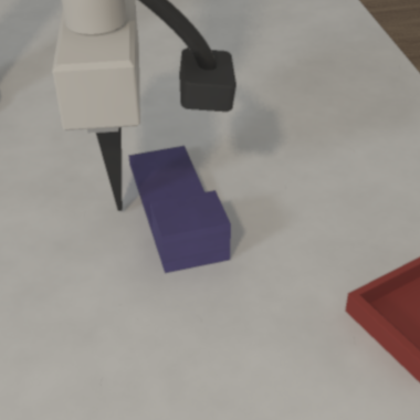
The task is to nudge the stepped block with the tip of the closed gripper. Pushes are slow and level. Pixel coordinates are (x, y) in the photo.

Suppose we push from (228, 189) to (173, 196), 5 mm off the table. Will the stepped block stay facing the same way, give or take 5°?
No
